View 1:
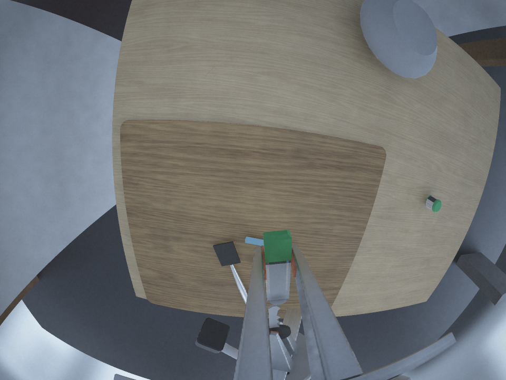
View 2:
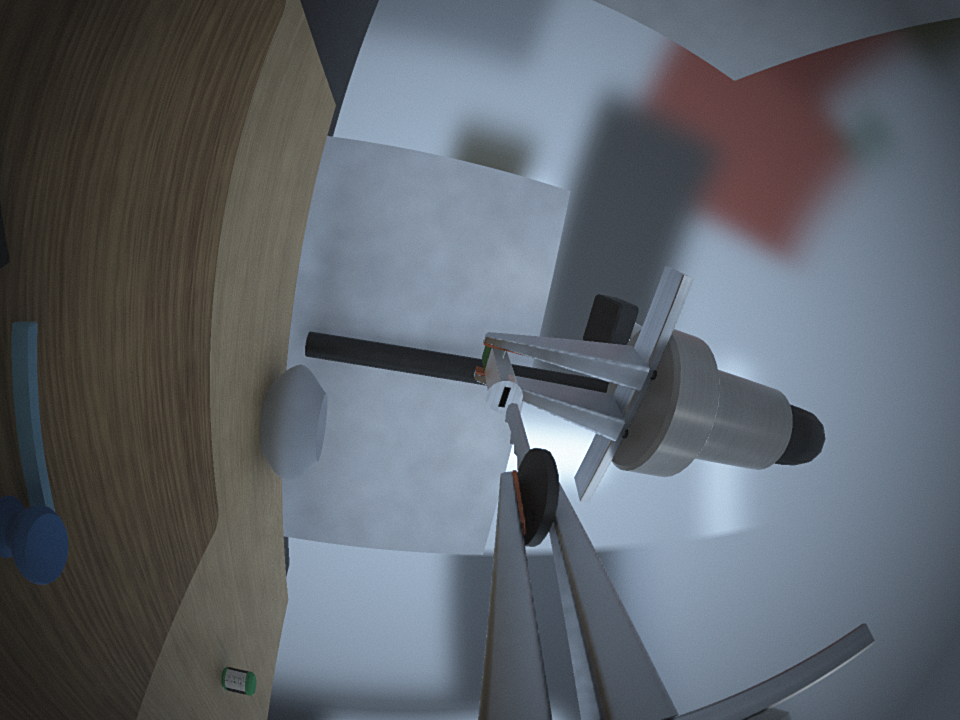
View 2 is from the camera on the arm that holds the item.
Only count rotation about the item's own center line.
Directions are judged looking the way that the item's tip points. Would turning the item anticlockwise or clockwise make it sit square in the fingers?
anticlockwise
